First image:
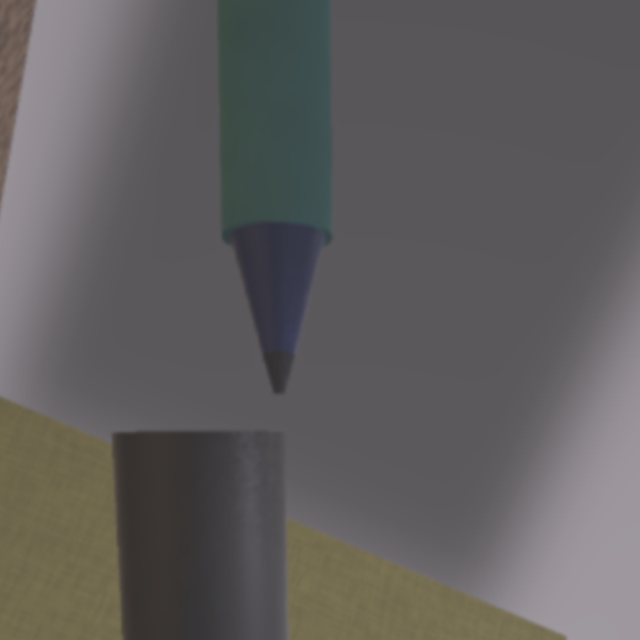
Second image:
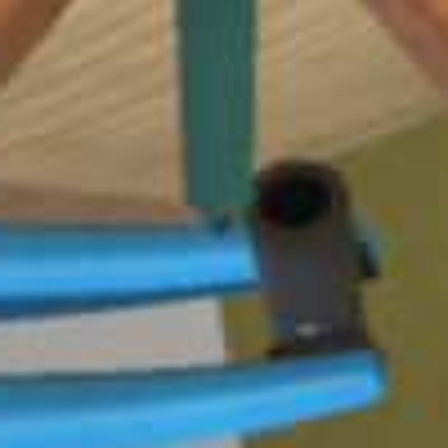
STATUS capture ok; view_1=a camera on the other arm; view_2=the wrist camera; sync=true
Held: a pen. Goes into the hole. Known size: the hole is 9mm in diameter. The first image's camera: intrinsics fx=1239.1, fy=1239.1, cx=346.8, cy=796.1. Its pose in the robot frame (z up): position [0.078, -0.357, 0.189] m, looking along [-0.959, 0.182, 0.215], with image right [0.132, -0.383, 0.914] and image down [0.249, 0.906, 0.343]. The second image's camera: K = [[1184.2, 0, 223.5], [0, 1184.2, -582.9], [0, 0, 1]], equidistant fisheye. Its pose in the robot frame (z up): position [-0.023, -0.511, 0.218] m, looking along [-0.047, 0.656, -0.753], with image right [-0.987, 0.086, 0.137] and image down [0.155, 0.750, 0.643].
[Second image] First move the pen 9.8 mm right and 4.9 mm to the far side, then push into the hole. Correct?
Not yet. Swing the pen's rear end 7.3 degrees left, pivoting on its leading end. Then make that move, and guide it straight in.
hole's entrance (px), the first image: [198, 433]
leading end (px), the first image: [279, 393]
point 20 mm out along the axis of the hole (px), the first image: [189, 149]
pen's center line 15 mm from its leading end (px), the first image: [276, 168]
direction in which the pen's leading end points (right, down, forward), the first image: [0.01, 0.99, 0.12]
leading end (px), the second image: [218, 238]
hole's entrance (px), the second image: [294, 200]
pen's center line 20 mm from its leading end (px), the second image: [217, 143]
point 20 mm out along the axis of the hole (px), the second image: [277, 105]
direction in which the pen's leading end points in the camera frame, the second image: [0.00, 0.95, 0.32]
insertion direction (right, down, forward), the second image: [0.13, 0.94, 0.31]
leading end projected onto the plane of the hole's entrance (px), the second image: [221, 247]
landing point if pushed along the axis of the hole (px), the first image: [279, 428]
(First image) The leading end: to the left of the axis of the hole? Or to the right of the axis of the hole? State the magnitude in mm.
6.0 mm right
